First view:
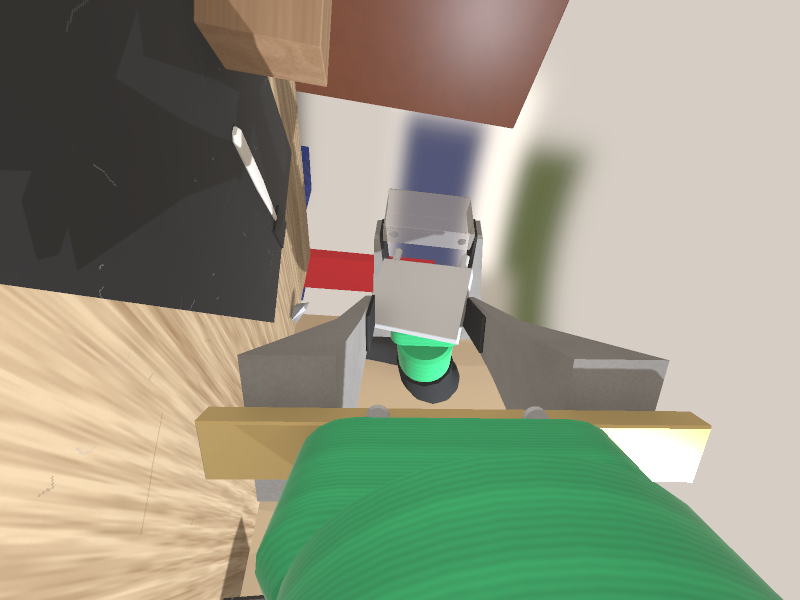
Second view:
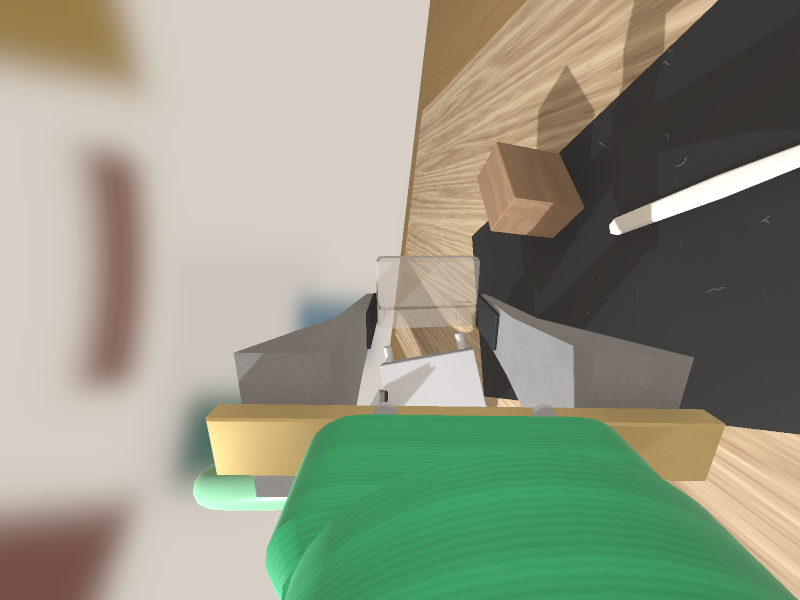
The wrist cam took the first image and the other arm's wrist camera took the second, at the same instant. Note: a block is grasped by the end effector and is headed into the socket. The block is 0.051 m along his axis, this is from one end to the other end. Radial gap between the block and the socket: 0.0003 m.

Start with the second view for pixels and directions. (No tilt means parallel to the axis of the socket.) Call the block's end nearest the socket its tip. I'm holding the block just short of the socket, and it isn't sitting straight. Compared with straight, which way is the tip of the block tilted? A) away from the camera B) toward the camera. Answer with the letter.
A
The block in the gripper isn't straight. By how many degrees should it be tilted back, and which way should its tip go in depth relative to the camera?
15°, tip toward the camera
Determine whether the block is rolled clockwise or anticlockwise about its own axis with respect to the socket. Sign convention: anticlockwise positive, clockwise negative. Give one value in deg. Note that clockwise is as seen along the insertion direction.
18
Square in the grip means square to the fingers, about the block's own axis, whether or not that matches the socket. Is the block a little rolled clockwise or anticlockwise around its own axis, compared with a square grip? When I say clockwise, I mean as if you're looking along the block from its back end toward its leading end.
anticlockwise
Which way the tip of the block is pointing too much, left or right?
It points too much to the left.
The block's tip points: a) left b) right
a
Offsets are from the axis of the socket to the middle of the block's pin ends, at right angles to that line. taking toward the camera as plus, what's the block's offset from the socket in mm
+4 mm
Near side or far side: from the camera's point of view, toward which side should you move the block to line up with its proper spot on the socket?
Far side
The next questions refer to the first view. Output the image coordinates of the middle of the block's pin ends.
(431, 252)
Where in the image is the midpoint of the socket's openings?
(427, 238)
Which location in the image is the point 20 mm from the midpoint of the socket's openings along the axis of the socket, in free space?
(427, 262)
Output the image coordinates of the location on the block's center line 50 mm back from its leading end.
(409, 331)
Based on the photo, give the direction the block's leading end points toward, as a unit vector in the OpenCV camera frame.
[0.27, -0.91, 0.31]
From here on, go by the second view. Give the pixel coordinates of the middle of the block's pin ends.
(421, 339)
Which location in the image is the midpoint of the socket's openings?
(425, 323)
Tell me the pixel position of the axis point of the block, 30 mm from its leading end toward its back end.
(433, 392)
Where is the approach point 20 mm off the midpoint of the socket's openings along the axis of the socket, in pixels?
(424, 355)
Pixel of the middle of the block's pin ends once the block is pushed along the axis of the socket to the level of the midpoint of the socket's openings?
(422, 325)
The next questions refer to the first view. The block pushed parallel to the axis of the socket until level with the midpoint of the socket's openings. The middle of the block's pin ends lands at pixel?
(431, 242)
